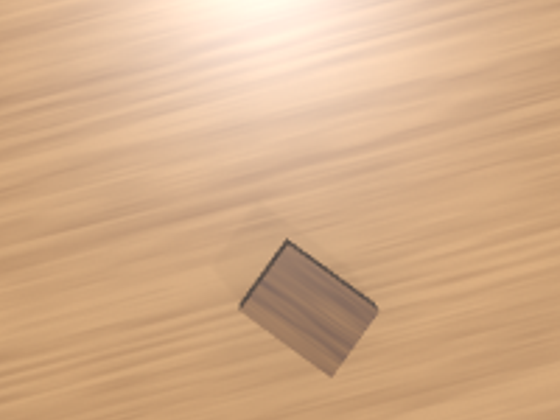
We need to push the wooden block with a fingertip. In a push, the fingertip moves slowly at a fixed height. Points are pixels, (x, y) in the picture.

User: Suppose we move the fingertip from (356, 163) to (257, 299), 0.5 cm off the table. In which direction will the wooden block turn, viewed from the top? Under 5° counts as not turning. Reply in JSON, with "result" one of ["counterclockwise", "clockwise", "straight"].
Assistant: {"result": "counterclockwise"}

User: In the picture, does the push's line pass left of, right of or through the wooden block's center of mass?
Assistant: Left of it

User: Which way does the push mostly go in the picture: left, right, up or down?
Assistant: down
